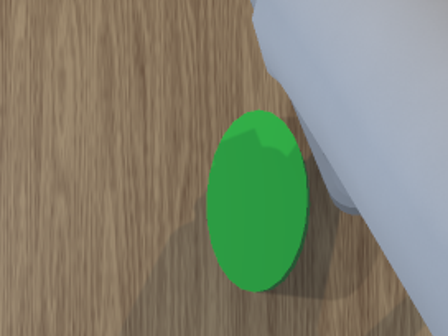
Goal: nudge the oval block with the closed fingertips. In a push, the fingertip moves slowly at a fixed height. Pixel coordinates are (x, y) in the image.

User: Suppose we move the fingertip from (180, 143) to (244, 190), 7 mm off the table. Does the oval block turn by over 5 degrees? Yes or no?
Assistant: No
